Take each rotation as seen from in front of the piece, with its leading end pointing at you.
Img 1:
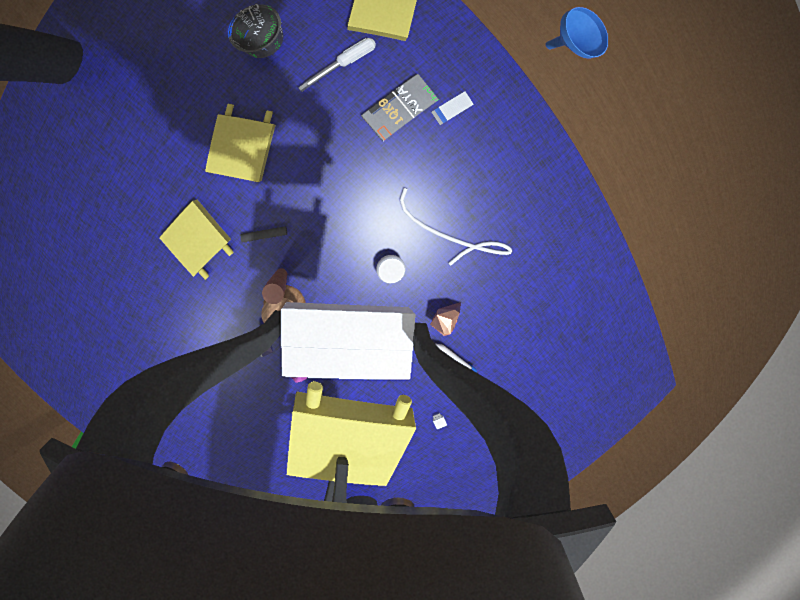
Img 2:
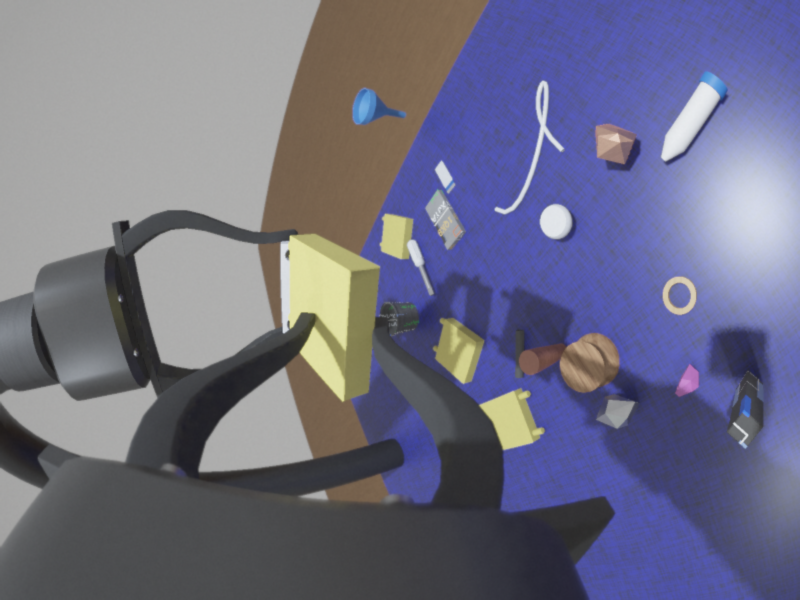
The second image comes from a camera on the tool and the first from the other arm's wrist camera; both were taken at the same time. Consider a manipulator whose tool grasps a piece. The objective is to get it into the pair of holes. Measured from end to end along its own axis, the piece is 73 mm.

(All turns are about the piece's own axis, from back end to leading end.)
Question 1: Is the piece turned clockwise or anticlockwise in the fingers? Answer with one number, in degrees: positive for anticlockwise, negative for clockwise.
2

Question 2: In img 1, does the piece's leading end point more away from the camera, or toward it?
Toward
